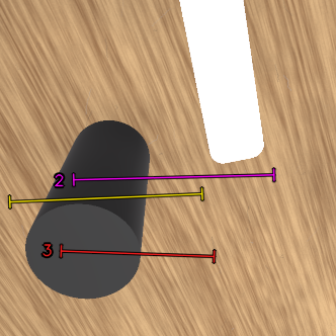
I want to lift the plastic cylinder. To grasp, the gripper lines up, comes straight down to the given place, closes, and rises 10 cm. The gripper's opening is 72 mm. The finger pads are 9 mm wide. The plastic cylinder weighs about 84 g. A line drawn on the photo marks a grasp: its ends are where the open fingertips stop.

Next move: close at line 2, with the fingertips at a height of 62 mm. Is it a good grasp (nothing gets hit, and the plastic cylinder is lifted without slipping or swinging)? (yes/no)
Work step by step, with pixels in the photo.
Open fingertips: [73, 179] and [274, 174]
Way in: a finger hits the plastic cylinder at [60, 219].
Answer: no
